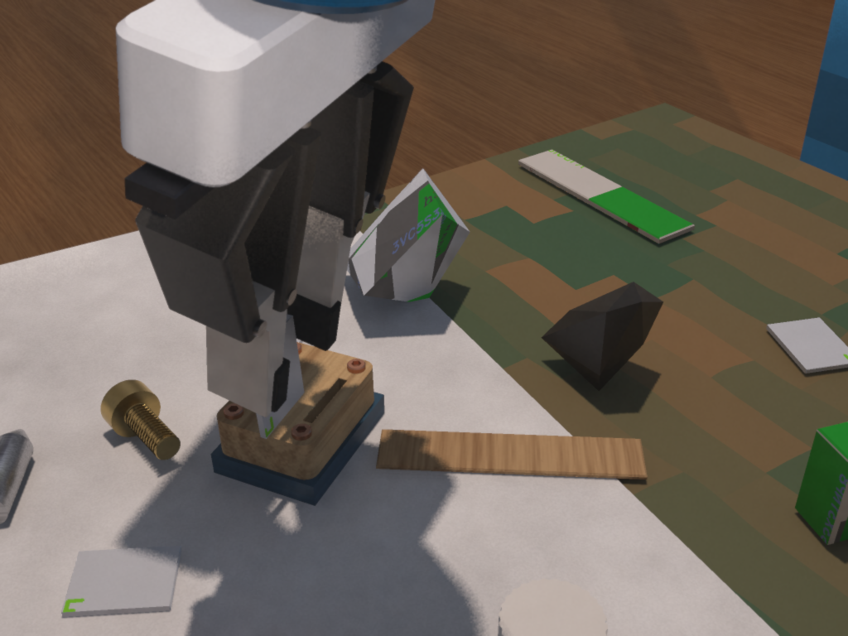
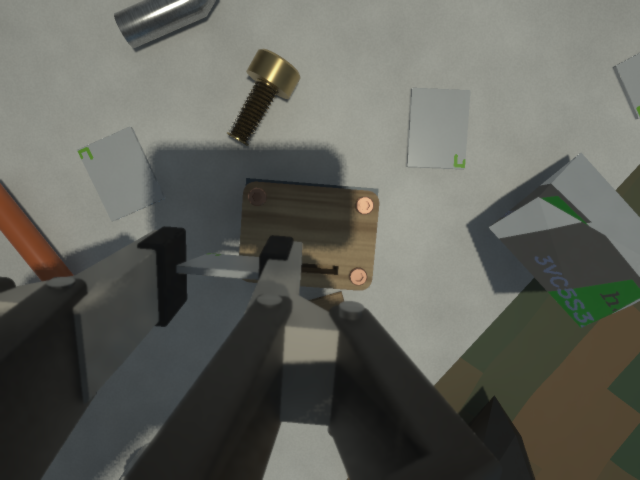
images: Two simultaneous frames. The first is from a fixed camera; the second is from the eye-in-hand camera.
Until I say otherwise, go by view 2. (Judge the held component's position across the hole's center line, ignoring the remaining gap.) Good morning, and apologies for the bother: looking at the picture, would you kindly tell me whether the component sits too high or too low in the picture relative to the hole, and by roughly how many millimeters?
Too high, by 5 mm
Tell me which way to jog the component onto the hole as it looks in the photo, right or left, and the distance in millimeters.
Right, 21 millimeters
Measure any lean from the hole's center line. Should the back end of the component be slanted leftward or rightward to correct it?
It should be slanted rightward.
